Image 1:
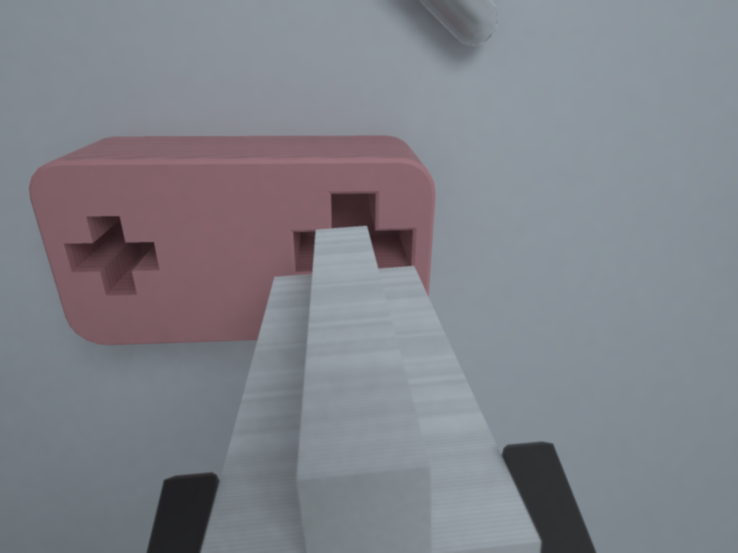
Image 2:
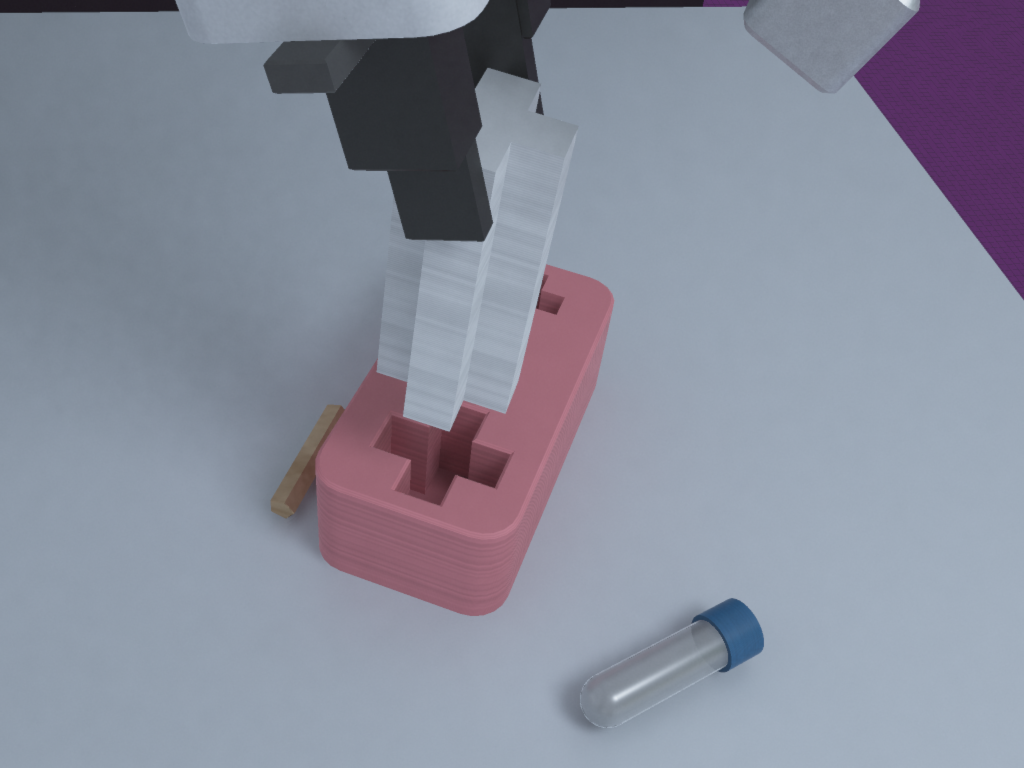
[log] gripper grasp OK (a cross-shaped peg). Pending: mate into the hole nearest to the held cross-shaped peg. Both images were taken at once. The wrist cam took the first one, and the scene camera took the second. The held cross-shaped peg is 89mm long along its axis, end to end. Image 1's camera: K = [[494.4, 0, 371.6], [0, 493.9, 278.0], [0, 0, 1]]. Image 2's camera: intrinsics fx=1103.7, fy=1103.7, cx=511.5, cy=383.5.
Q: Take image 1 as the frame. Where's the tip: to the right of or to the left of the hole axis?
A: left

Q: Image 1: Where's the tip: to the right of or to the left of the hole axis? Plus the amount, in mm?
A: 3 mm left

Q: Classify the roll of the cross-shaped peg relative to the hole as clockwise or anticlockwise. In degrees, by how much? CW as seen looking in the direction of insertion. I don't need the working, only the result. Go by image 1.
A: 3° anticlockwise

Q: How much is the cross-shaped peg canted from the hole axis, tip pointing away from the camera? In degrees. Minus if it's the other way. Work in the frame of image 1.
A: 4
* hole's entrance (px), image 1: [353, 252]
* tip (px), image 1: [346, 293]
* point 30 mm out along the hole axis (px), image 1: [358, 293]
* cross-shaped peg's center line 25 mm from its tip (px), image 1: [350, 336]
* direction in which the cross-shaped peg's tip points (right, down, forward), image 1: [-0.08, -0.37, 0.92]
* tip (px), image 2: [448, 376]
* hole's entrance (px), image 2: [442, 448]
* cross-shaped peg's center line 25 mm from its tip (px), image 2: [458, 315]
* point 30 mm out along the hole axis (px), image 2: [447, 380]
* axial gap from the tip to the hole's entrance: 28 mm
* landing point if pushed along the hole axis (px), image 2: [443, 440]
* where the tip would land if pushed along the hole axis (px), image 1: [343, 255]

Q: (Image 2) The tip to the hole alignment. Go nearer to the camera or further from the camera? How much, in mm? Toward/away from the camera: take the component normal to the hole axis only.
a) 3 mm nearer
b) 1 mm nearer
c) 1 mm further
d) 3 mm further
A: a

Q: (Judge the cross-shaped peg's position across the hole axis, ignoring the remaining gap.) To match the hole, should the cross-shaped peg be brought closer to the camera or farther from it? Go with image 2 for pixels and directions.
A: Closer
